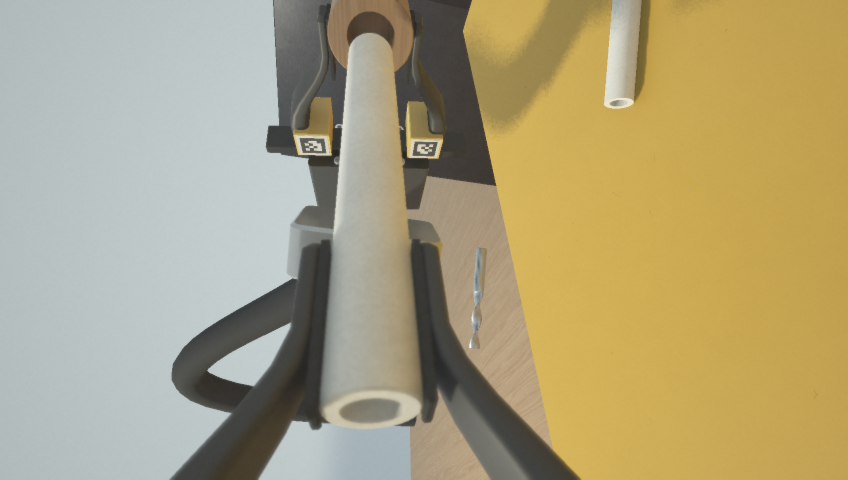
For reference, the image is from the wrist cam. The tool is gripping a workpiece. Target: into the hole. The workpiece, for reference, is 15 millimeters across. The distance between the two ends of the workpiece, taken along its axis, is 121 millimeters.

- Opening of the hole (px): (371, 37)
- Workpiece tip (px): (370, 55)
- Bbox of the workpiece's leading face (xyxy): [348, 33, 392, 76]
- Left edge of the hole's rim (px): (346, 36)
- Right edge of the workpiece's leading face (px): (392, 56)
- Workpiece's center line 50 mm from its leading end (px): (371, 136)
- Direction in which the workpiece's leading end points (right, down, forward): [-0.09, -0.73, 0.68]
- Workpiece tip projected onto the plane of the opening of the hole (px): (370, 42)
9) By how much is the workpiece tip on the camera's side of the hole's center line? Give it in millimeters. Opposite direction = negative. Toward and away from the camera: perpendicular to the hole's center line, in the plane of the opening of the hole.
-1.7
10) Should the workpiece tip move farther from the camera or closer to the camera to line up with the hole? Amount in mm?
Closer, 1.7 mm
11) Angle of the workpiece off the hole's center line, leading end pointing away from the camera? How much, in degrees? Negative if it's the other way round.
0
